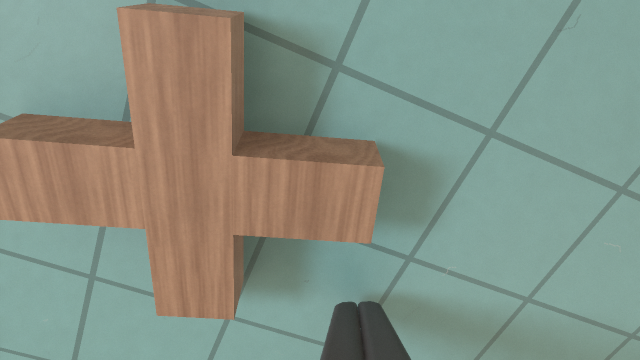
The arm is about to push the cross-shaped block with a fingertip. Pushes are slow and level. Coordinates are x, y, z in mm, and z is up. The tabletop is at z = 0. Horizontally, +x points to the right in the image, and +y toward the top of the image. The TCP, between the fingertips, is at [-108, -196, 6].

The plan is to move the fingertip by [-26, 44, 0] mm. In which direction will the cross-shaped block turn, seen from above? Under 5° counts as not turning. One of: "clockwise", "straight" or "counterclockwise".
counterclockwise

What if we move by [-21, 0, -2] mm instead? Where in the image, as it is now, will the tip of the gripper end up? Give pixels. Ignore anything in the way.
[281, 306]

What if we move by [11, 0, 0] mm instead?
[394, 311]
